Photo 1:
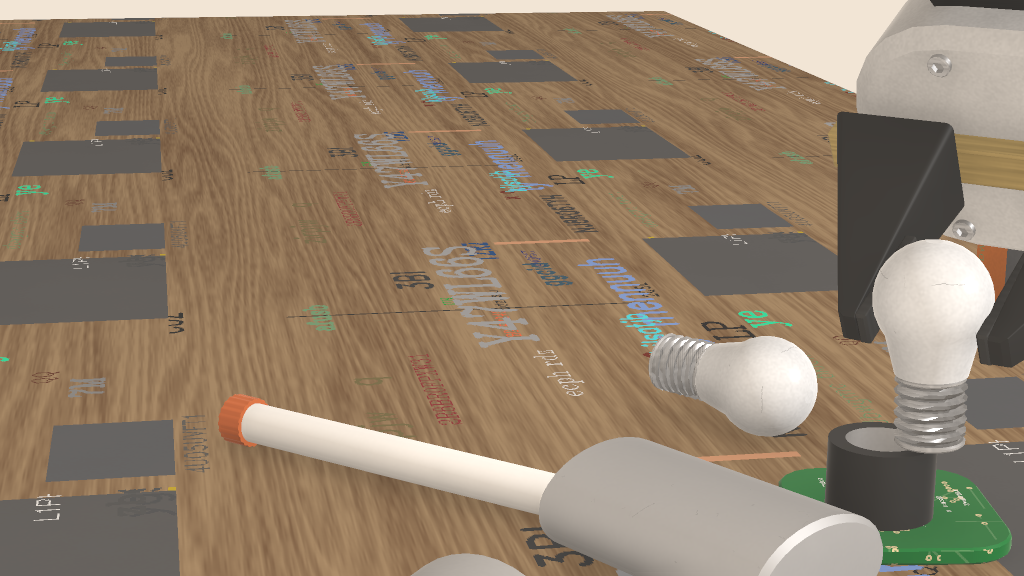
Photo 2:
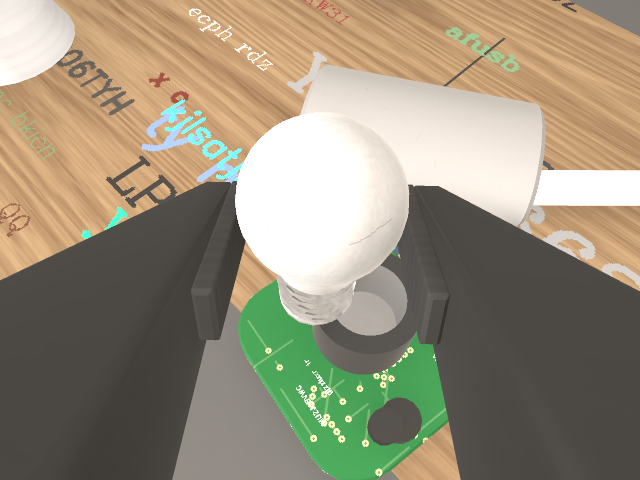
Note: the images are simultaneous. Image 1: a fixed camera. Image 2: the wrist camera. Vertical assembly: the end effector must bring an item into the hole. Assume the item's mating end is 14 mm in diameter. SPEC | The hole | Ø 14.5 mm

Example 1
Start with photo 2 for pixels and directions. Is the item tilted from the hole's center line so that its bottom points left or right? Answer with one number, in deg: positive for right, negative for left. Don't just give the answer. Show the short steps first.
Bottom at (315, 291)
30 mm back along its center line: (322, 195)
If it were straight, that would be at (315, 199)
The difference has a component of 6.3 px right
At about 7.68 px/mm, that's 6.3 / 7.68 = 0.8 mm
Its top leans asin(0.8 / 30) = 2° that way, so its bottom points left
Answer: -2

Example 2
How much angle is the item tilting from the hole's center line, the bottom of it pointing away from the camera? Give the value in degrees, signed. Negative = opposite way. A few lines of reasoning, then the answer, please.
If it were straight, the item would be seen about 23° from end-on
It's seen about 25° from end-on
Its top leans 25 - 23 = 2° farther from the camera, so its bottom points closer to the camera
Answer: -2

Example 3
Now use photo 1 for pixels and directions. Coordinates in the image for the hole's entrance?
(882, 439)

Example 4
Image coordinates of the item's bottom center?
(929, 442)

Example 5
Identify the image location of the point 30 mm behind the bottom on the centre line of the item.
(933, 292)

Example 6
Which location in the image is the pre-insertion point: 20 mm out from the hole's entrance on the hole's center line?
(888, 341)

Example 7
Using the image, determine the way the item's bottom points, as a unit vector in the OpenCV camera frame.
[0.03, 0.97, 0.26]

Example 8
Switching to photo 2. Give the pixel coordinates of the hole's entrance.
(368, 297)

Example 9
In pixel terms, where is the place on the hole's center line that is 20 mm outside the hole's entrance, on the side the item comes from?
(381, 247)

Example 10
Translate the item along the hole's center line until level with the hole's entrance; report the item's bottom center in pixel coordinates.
(315, 294)

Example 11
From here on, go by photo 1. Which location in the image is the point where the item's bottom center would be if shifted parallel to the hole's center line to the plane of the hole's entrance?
(928, 449)

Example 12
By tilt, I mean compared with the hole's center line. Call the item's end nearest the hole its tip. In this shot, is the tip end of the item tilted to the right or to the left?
It's tilted to the right.

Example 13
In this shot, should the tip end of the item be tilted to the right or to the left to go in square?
It should be tilted to the left.

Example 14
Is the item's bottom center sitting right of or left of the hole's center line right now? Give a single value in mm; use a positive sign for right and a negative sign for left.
8.9
